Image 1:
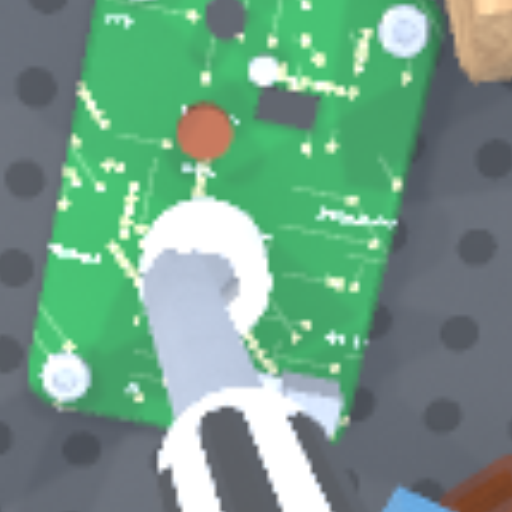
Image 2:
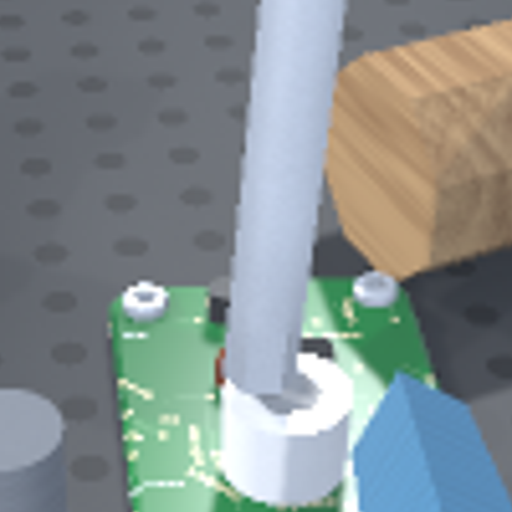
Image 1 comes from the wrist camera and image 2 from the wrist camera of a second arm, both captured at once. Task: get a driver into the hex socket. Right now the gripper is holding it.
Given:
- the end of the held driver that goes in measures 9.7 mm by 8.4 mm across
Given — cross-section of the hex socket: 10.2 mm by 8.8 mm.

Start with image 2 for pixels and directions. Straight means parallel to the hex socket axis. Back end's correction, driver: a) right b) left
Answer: b

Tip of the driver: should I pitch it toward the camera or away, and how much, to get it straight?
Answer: Away, 5°

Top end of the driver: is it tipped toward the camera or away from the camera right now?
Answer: away

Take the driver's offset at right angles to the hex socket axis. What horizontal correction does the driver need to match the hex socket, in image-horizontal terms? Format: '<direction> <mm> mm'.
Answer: right 4.0 mm

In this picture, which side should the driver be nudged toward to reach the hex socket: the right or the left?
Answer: It should be nudged toward the right.

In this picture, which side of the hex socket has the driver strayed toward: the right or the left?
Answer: It has strayed toward the left.
